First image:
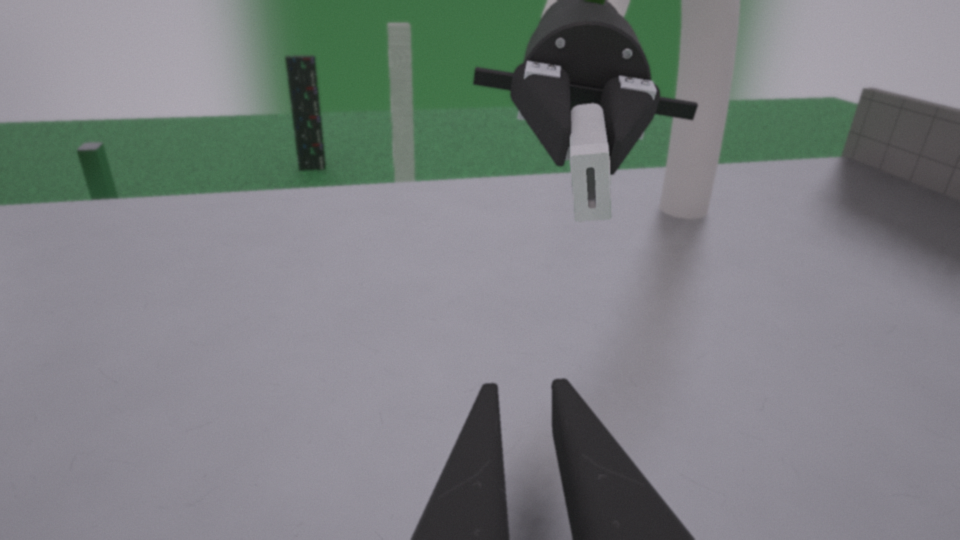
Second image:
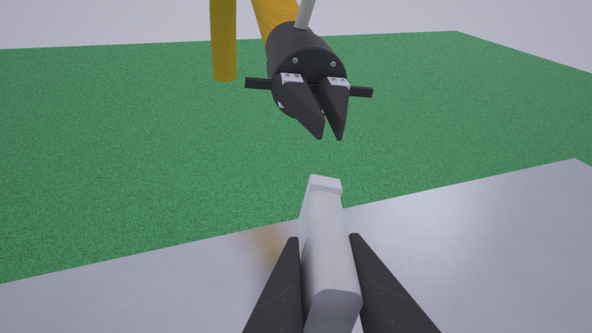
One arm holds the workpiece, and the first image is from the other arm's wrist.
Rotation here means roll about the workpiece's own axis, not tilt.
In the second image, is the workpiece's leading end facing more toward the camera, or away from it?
Away
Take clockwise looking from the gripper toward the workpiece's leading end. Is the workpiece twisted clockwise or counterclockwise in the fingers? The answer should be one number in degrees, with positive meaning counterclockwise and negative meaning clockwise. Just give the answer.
-15.8
